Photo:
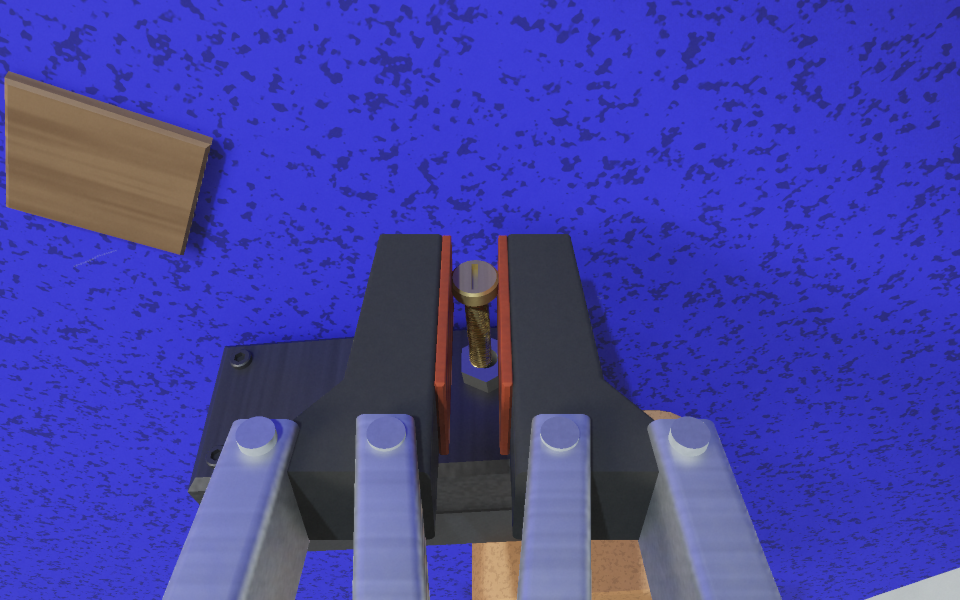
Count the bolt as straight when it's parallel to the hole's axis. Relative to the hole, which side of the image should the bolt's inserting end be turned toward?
Right
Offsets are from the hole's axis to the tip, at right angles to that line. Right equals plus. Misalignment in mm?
-1.0 mm
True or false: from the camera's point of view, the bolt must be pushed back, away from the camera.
True
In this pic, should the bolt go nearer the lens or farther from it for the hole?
Farther
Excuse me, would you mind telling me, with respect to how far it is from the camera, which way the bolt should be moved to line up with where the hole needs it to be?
Farther from the camera
